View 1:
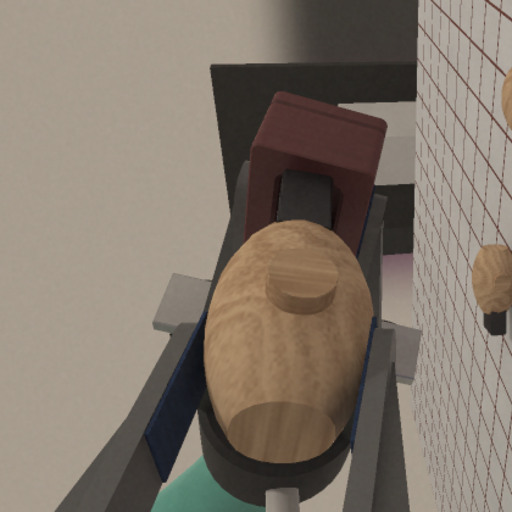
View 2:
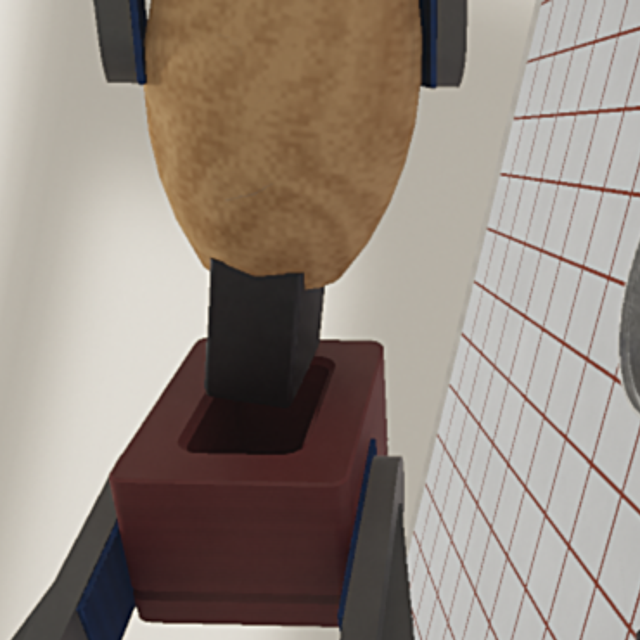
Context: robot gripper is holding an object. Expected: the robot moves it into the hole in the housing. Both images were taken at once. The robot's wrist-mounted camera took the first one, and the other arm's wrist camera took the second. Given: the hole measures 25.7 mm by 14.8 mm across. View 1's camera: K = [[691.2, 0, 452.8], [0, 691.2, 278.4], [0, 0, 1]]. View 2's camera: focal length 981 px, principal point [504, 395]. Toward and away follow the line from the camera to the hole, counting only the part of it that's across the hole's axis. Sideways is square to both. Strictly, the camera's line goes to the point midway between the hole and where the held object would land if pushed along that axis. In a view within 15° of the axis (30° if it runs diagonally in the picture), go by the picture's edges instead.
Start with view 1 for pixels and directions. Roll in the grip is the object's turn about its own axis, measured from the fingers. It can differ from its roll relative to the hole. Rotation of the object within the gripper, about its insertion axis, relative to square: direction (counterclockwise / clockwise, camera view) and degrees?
clockwise, 15°
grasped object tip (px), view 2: [265, 369]
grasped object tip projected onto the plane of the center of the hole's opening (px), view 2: [266, 380]
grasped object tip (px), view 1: [302, 207]
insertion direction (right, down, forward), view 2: [-0.02, 0.87, 0.48]
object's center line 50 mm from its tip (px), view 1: [287, 371]
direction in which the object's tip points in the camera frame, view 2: [-0.17, 0.89, 0.42]
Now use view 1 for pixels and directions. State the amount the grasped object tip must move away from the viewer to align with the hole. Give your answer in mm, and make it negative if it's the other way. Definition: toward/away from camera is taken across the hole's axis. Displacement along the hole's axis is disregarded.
5.7
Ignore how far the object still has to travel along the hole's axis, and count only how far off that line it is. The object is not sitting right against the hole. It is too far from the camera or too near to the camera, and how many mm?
Too near to the camera, by 5.7 mm.
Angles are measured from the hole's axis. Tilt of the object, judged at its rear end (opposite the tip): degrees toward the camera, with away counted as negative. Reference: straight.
5°
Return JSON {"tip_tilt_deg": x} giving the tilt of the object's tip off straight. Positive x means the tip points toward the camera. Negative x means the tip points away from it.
{"tip_tilt_deg": -5}
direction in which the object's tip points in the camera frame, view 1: [-0.09, -0.71, 0.70]
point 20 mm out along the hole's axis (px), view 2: [246, 263]
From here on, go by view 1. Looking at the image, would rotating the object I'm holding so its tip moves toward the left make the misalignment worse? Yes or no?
Yes
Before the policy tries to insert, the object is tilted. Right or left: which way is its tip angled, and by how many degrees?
Left, 8 degrees
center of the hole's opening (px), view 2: [262, 400]
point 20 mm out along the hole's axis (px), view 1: [285, 278]
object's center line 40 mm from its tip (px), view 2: [287, 80]
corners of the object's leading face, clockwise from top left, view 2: [245, 335], [317, 347], [289, 408], [205, 395]
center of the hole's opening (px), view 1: [304, 220]
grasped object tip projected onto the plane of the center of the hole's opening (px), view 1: [304, 202]
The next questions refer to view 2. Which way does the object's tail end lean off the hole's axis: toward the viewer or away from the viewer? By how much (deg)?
away, 1°
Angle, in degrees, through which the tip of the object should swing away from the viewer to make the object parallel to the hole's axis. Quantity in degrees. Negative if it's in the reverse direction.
1
